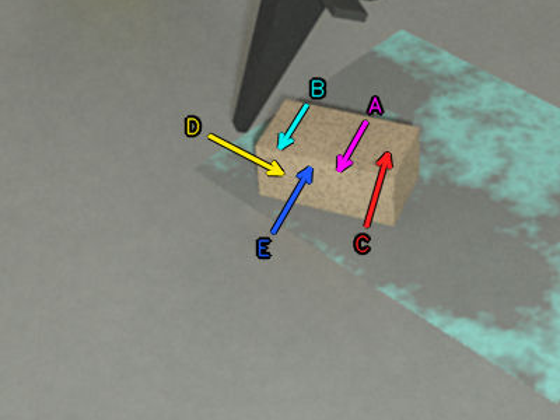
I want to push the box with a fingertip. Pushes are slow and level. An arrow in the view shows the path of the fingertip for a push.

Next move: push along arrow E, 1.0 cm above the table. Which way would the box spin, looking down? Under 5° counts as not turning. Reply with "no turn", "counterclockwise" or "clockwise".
clockwise

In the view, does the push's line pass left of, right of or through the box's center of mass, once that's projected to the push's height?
Left of it

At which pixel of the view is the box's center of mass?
(338, 161)

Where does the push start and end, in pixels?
From (273, 231) to (309, 169)
